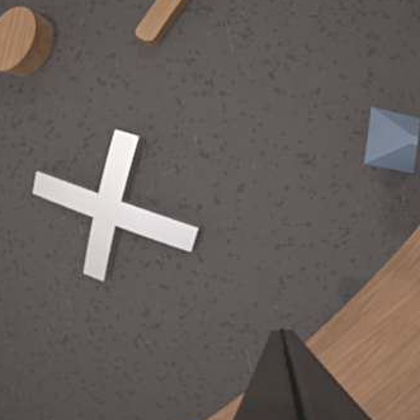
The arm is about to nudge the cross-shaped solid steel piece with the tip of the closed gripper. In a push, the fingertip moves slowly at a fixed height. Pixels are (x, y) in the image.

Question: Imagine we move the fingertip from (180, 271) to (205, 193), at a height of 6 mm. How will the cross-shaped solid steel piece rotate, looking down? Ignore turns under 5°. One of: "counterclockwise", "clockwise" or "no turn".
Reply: counterclockwise

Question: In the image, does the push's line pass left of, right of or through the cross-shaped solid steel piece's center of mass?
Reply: Right of it

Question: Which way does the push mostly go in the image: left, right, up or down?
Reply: up
